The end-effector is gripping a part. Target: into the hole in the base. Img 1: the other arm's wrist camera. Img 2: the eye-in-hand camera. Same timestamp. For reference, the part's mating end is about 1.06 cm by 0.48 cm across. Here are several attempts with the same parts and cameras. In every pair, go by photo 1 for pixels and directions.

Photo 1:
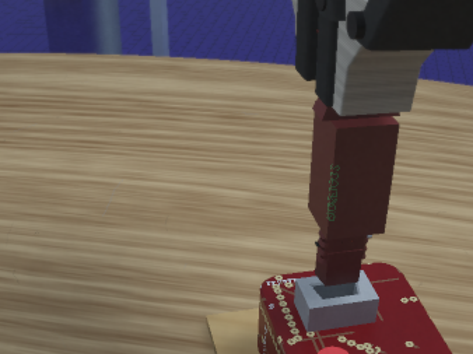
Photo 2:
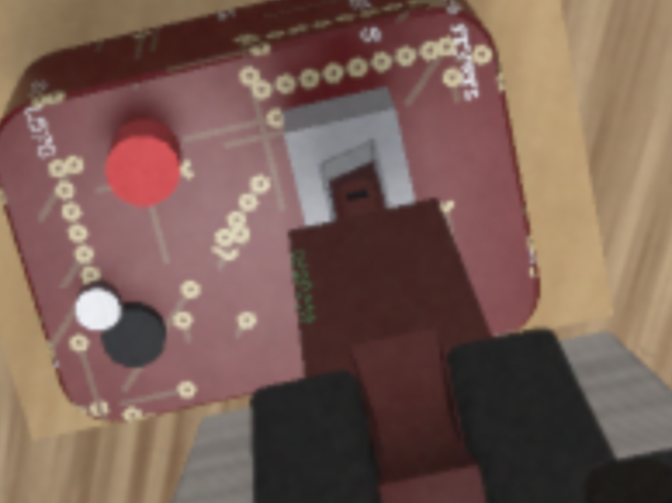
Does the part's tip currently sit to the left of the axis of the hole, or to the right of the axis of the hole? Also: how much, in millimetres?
0 mm
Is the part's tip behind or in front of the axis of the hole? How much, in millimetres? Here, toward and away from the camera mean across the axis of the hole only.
0 mm
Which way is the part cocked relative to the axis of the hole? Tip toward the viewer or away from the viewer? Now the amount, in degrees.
0 deg
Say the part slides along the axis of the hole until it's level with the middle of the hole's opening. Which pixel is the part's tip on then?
[337, 288]

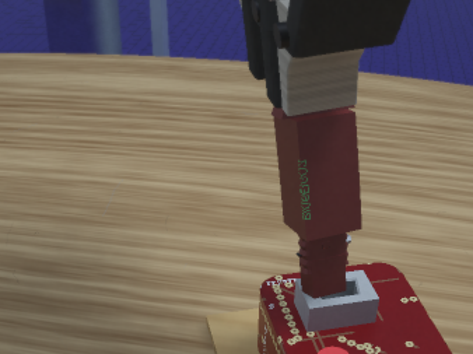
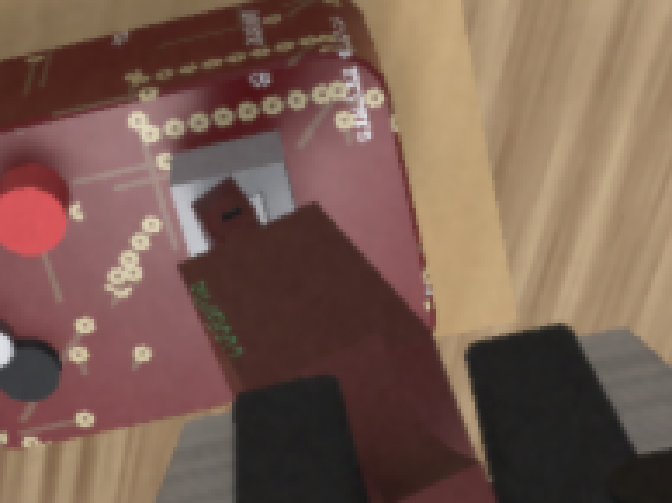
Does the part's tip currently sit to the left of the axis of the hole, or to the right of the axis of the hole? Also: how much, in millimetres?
Left, 3 mm
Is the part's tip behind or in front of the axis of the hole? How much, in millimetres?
In front, 3 mm
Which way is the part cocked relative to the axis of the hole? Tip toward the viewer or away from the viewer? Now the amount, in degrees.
Toward, 12 deg
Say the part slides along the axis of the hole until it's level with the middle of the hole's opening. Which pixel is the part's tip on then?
[325, 294]

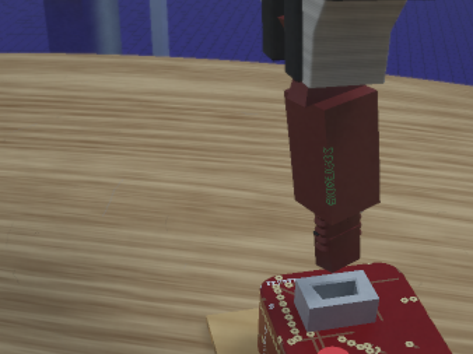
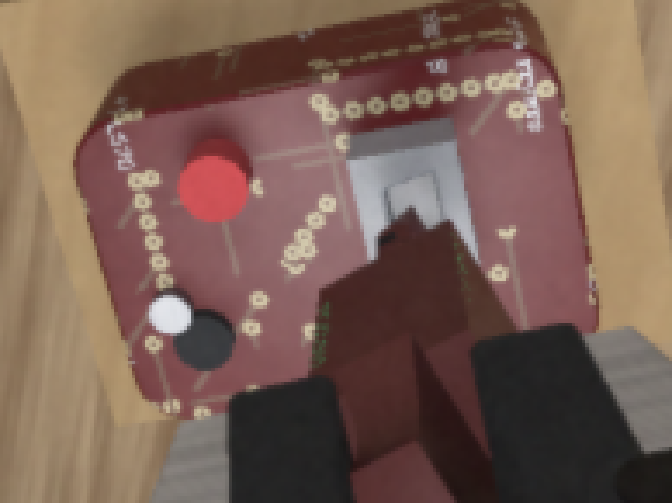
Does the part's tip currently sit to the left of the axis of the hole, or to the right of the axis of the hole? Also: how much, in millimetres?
0 mm
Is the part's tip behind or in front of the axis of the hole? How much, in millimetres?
0 mm
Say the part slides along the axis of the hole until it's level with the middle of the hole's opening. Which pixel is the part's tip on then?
[336, 288]

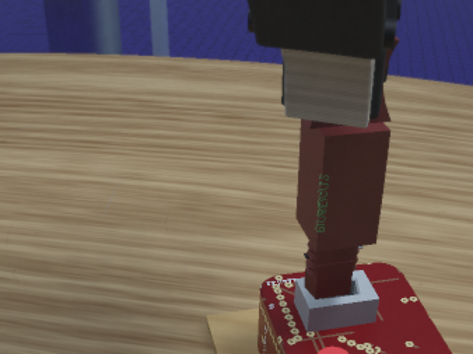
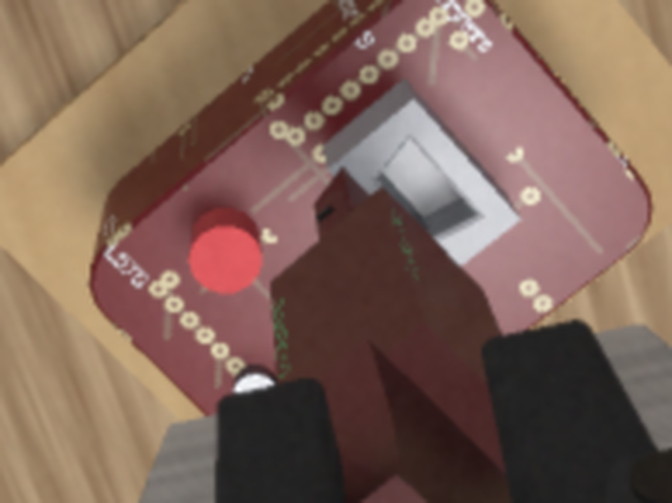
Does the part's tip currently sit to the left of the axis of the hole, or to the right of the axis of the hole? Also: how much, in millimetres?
Left, 2 mm
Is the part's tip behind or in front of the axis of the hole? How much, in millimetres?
In front, 7 mm
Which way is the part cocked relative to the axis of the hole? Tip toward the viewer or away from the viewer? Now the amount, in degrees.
0 deg
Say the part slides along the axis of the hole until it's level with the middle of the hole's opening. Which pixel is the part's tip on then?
[327, 306]
